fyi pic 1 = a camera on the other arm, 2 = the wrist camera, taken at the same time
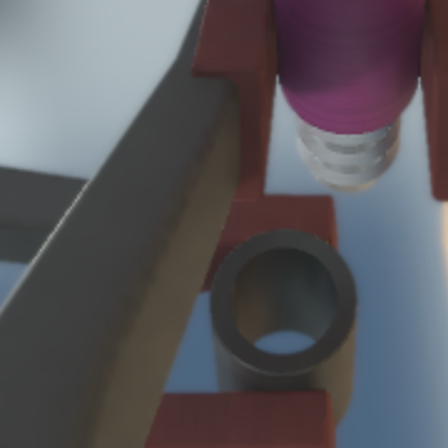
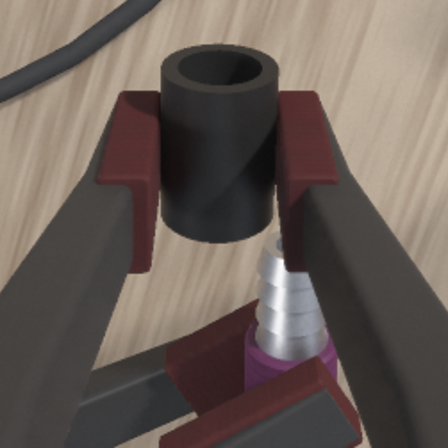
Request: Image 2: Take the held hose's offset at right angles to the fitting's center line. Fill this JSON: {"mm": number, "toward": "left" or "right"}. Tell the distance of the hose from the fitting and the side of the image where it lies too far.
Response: {"mm": 13.8, "toward": "left"}
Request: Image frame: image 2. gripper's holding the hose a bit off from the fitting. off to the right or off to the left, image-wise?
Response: to the left
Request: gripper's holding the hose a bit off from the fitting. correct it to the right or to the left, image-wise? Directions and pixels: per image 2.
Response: to the right
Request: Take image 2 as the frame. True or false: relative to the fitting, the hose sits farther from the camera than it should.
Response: False
